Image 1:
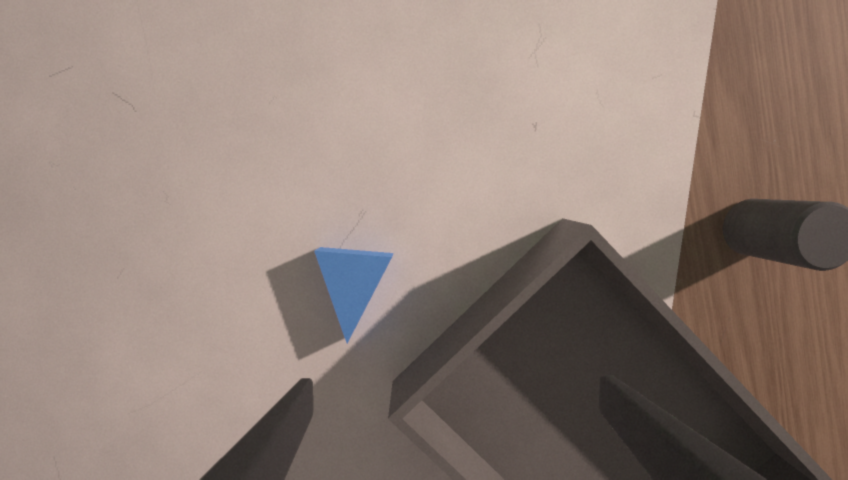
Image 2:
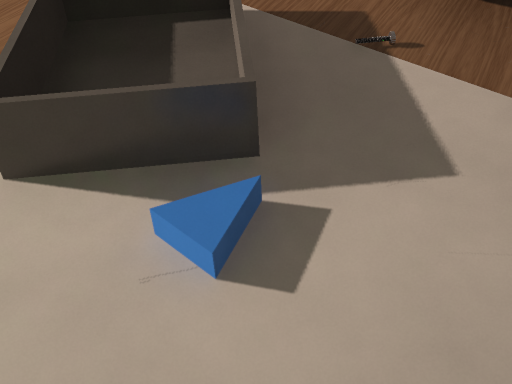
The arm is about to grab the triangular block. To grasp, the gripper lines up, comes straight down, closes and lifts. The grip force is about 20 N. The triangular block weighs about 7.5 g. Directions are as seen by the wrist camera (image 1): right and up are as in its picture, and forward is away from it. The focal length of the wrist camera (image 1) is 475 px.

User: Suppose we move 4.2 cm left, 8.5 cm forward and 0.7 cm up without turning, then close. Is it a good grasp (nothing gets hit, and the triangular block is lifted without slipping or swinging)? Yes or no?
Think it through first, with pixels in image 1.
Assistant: Open fingertips: [263, 315] and [434, 313]
Their height above the table: 0.8 cm
Way in: clear.
The fingers overlap it by 0.5 cm from their tips.
Width at the pads: 1.3 cm
Once gripped, the pads press on it about 25° from head-on.
Weight: about 7.5 g
Center of mass: [353, 281], 1.4 cm horizontally from the middle of where it's gripped
The pads can hold that.
Answer: Yes
